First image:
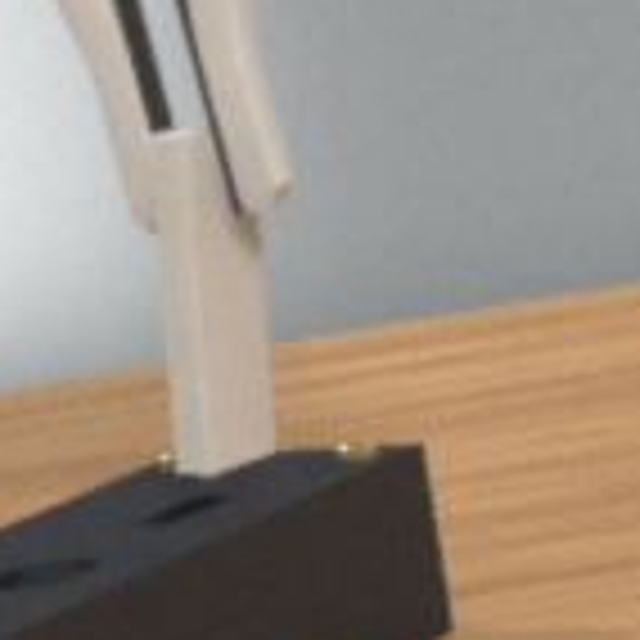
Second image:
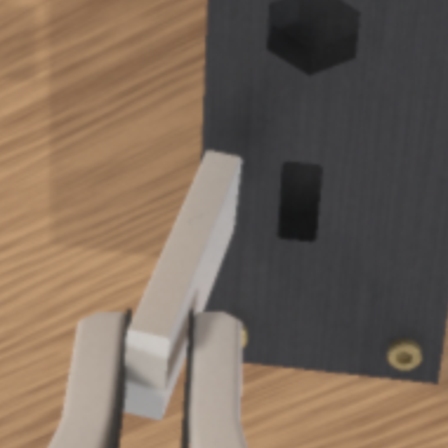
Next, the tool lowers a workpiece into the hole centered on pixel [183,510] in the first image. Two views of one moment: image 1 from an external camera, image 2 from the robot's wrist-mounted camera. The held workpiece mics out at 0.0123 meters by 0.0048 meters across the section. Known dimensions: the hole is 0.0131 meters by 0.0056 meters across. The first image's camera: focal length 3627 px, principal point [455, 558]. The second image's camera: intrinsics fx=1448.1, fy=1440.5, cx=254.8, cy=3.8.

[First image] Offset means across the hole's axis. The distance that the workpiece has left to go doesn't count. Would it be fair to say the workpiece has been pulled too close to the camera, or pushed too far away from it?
pulled
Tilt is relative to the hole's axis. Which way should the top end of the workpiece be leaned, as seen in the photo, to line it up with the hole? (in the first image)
Left
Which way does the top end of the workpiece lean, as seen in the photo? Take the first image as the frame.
Right
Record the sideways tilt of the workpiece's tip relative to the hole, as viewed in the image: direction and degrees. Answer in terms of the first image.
Left, 6°
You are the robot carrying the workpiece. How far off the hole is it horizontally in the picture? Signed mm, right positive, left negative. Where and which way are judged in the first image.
+5.7 mm
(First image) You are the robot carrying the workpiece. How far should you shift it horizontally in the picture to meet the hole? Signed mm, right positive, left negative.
-5.7 mm
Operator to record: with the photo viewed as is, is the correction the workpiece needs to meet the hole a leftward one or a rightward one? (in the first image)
Leftward
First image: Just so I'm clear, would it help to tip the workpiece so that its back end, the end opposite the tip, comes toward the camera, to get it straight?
No
